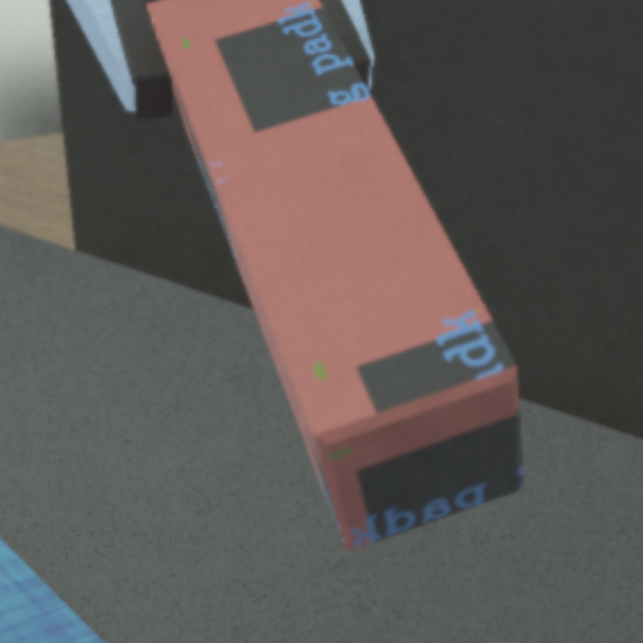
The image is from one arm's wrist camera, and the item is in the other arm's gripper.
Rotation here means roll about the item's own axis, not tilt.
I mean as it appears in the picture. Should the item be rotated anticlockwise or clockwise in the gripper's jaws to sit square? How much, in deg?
Clockwise, 14°

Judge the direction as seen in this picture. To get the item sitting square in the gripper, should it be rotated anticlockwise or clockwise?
Clockwise
